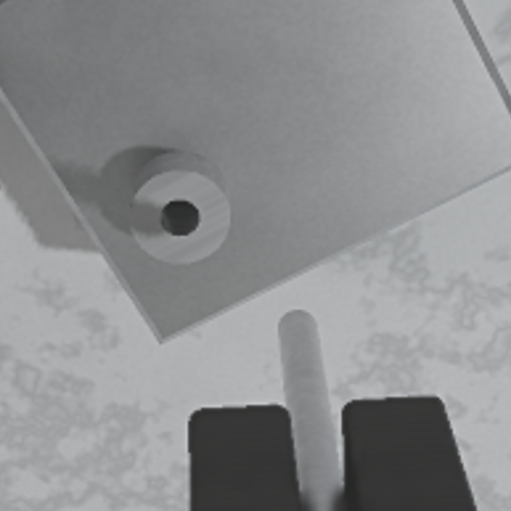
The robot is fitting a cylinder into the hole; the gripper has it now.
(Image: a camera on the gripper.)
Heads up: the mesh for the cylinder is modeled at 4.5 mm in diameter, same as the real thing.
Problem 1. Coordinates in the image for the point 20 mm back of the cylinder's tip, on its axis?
(308, 412)

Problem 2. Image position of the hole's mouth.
(179, 217)

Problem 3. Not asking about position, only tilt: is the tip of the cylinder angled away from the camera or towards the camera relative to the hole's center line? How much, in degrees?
2.7° away

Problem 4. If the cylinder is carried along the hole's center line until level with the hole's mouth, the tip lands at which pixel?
(284, 240)

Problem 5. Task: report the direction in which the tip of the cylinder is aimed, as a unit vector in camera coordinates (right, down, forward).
[0.04, -0.38, 0.92]

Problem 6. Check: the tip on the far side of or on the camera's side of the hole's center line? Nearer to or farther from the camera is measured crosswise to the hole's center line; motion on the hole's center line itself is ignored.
Far side

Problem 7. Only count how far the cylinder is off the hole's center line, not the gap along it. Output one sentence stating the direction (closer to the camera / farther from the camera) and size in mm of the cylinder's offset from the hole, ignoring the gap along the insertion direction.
The cylinder is 4.1 mm farther from the camera.

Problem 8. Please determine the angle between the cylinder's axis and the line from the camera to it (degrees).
25.2

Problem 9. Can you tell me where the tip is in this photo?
(297, 327)

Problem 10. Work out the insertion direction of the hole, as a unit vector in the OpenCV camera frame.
[0.02, -0.42, 0.91]

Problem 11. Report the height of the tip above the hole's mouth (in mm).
24.0

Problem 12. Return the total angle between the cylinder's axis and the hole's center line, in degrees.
2.8
